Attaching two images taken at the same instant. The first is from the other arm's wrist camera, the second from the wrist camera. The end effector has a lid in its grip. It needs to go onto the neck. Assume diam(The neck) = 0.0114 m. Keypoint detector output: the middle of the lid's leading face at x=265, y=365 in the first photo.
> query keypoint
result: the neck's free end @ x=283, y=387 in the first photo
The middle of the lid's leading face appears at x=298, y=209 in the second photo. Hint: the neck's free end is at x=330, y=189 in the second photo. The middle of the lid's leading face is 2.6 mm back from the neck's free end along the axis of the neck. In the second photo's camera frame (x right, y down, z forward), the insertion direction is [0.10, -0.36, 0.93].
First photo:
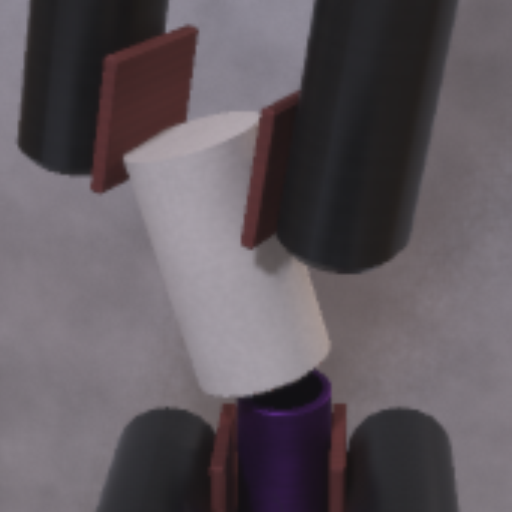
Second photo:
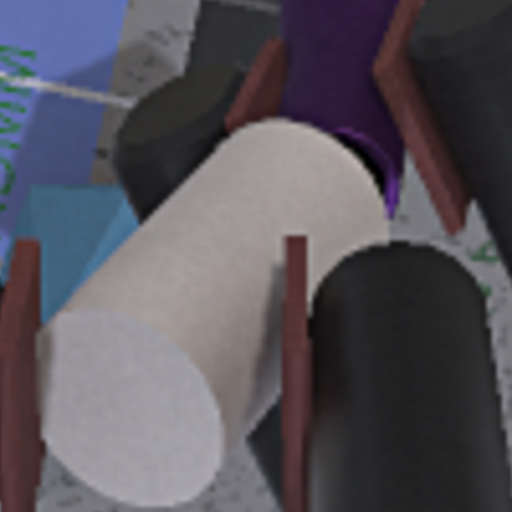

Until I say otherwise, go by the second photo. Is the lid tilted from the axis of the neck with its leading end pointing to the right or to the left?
right

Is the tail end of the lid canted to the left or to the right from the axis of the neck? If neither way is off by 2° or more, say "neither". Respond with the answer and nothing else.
left

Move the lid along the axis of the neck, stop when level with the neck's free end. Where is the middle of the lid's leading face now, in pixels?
x=302, y=192

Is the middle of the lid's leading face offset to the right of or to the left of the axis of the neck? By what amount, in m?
left, 0.0022 m

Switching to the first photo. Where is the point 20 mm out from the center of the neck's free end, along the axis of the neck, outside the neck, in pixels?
x=283, y=237

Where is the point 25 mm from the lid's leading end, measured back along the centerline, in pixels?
x=202, y=170

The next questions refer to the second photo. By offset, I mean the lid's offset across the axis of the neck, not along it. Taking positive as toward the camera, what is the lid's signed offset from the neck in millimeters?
-0.8 mm

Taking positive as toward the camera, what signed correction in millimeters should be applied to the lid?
+0.8 mm

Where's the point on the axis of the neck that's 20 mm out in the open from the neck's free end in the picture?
x=300, y=331

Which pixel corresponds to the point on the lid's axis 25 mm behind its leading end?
x=150, y=376

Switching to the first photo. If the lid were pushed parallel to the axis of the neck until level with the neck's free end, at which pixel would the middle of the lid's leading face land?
x=265, y=384

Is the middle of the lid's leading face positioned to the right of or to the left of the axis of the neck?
left
